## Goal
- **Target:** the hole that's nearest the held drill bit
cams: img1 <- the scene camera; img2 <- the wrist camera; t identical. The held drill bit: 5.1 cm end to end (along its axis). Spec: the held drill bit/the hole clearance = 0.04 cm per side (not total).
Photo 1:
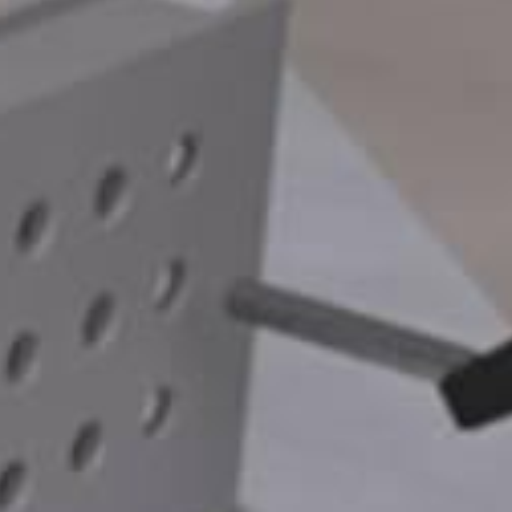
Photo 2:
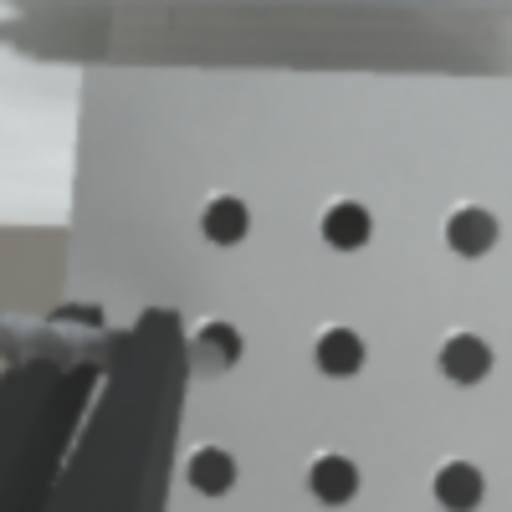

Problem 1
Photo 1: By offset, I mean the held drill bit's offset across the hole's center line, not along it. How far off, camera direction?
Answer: 2 mm too close to the camera.
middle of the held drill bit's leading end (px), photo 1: (233, 295)
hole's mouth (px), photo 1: (173, 288)
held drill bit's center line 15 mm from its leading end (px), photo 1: (400, 349)
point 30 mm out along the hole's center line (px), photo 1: (508, 396)
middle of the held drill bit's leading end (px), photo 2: (207, 361)
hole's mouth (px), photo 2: (214, 345)
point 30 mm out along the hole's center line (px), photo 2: (101, 329)
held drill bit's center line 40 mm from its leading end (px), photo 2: (31, 343)
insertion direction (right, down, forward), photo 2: [0.00, 0.08, 1.00]
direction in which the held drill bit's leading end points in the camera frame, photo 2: [0.00, 0.08, 1.00]
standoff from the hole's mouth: 6 mm
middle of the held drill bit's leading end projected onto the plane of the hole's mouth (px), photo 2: (227, 363)
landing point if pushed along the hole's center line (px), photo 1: (167, 274)
